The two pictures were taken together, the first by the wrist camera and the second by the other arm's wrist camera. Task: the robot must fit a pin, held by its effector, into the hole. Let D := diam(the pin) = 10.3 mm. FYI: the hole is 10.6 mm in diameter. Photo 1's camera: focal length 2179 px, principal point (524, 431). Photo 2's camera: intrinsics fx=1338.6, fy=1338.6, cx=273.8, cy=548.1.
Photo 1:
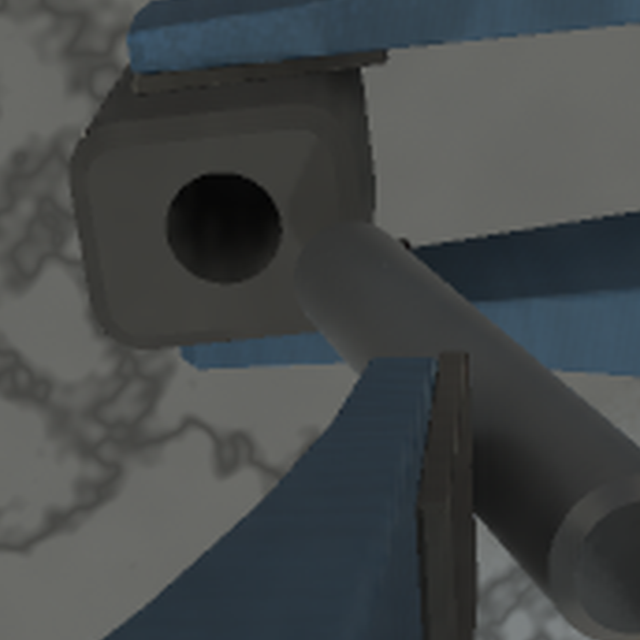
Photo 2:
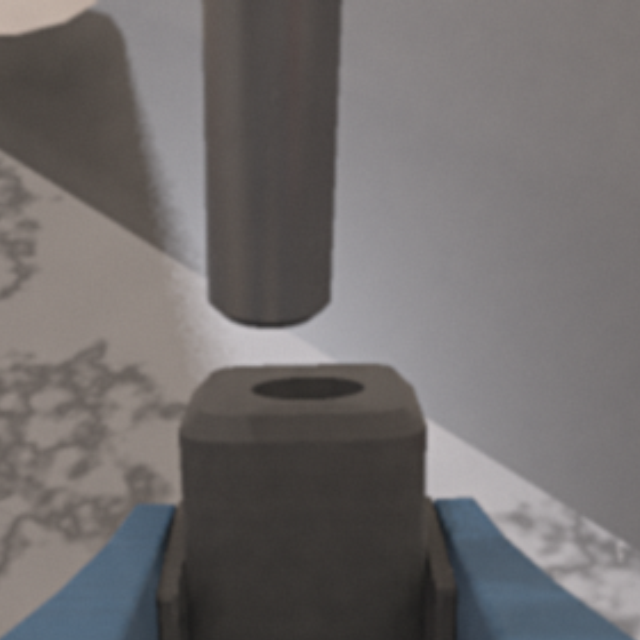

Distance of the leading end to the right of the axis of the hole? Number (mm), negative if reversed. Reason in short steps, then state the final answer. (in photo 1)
Leading end at (348, 275), hole at (223, 228)
Gap along the axis ≈ 9.0 mm
Pushed straight in, it lands at (351, 247)
Its miss has a component of 128.4 px to the right
Scale that way ≈ 10.97 px/mm
Offset = 128.4 / 10.97 = 11.7 mm
So: 11.7
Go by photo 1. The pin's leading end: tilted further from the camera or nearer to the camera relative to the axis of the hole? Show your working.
Leading end at (348, 275)
50 mm back along its center line: (507, 434)
If it were straight, that would be at (326, 492)
The difference has a component of 83.3 px nearer to the camera
At about 13.9 px/mm, that's 83.3 / 13.9 = 6.0 mm
Its back end leans asin(6.0 / 50) = 7° that way, so its leading end points further from the camera
So: further
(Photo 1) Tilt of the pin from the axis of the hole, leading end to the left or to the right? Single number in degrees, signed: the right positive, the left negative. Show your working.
Leading end at (348, 275)
50 mm back along its center line: (507, 434)
If it were straight, that would be at (326, 492)
The difference has a component of 165.1 px to the right
At about 14.88 px/mm, that's 165.1 / 14.88 = 11.1 mm
Its back end leans asin(11.1 / 50) = 13° that way, so its leading end points to the left
So: -13
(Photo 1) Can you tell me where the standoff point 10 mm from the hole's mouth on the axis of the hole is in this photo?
(214, 259)
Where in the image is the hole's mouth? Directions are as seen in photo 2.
(307, 388)
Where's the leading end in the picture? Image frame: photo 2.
(268, 309)
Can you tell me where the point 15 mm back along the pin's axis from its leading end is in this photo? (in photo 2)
(270, 126)
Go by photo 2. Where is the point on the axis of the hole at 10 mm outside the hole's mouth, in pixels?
(305, 278)
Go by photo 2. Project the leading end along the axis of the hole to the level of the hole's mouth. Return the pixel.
(271, 416)
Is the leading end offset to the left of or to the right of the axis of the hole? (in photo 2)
left
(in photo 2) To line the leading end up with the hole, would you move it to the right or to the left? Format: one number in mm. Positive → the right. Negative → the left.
3.2
